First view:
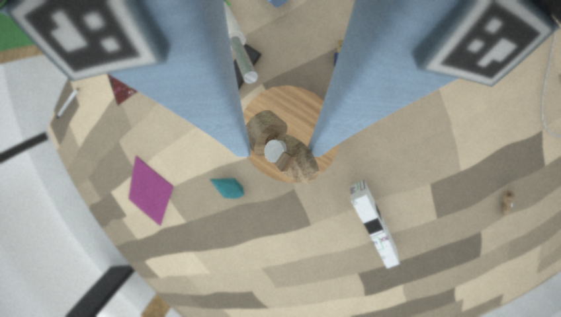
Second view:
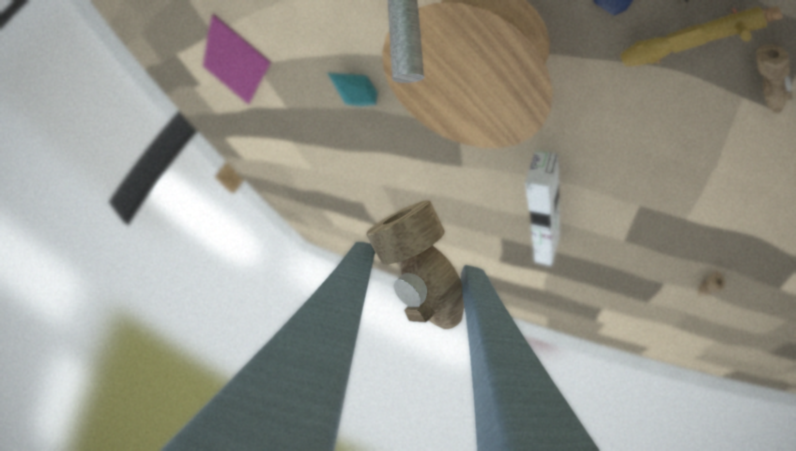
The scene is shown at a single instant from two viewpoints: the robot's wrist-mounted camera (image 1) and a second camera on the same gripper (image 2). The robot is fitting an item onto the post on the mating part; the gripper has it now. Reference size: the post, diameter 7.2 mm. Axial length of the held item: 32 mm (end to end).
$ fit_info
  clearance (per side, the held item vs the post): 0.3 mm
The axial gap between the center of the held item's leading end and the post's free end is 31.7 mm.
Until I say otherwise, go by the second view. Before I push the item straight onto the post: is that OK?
No. Swing the item's back end 23.3 degrees left and 2.9 degrees towards the camera, pivoting on its leading end. Shift the item 4.4 mm right and 3.7 mm towards the camera. Then push it straight on.
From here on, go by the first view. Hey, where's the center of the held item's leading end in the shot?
(258, 127)
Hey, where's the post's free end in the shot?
(250, 77)
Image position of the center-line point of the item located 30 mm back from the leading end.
(310, 174)
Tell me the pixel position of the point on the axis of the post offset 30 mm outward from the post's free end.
(267, 115)
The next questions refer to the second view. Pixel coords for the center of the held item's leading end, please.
(397, 216)
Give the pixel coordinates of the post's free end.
(408, 78)
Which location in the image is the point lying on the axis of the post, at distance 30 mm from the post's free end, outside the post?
(416, 209)
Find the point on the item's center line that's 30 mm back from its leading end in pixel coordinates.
(449, 318)
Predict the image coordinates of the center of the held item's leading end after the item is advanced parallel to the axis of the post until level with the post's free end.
(389, 83)
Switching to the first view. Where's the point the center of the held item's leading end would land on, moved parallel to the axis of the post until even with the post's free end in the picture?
(243, 85)
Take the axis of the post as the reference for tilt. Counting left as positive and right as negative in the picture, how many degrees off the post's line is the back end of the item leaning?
-22.2°
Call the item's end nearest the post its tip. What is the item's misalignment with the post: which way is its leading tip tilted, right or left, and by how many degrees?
Left, 22.2 degrees
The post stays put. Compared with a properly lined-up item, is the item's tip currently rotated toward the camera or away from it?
The tip is rotated 7.8° toward the camera.
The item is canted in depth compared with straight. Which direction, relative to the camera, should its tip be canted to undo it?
Away from the camera
